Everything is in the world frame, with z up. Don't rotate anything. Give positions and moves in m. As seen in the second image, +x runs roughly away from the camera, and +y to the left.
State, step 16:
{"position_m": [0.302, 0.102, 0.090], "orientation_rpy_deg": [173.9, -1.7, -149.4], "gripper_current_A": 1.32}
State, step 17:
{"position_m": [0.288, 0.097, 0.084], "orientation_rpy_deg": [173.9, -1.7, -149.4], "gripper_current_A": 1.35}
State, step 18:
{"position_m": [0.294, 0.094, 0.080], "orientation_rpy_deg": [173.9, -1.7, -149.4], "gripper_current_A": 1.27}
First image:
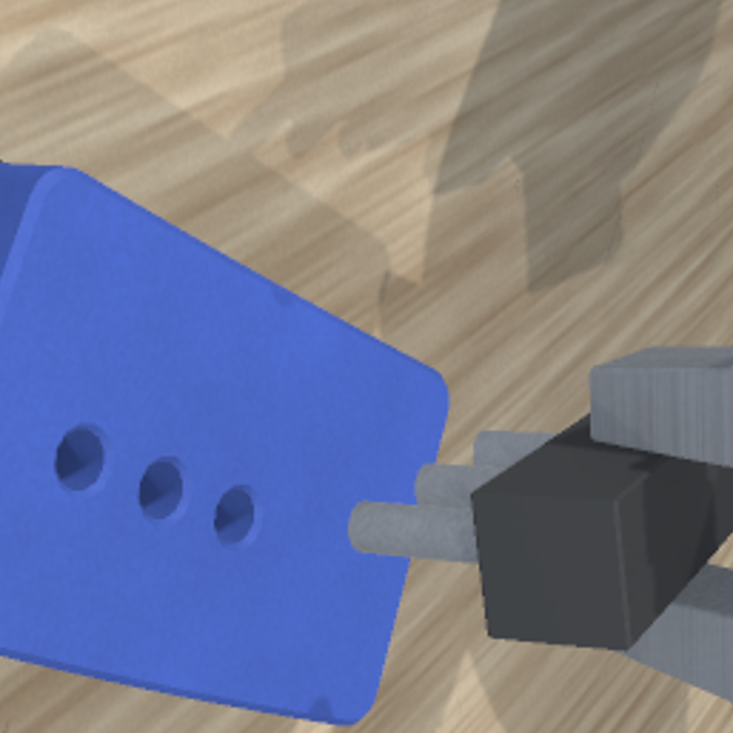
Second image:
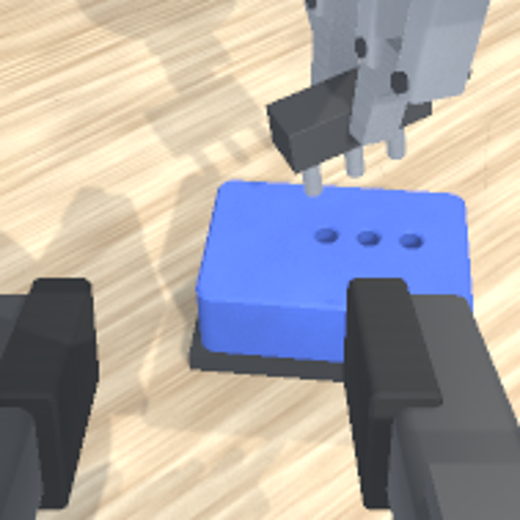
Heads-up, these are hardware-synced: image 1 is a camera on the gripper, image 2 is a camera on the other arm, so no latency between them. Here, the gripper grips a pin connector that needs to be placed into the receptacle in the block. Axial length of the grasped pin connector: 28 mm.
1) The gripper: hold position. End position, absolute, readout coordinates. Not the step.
[0.294, 0.094, 0.080]
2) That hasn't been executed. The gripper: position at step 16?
[0.302, 0.102, 0.090]
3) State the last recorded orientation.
[173.9, -1.7, -149.4]
